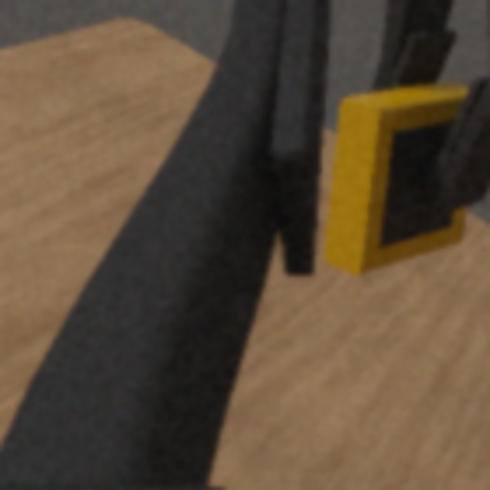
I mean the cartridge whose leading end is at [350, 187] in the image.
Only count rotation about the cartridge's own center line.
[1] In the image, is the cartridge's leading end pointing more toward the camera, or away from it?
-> toward
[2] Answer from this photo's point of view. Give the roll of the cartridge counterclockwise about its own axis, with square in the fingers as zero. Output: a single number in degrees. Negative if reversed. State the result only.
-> +18
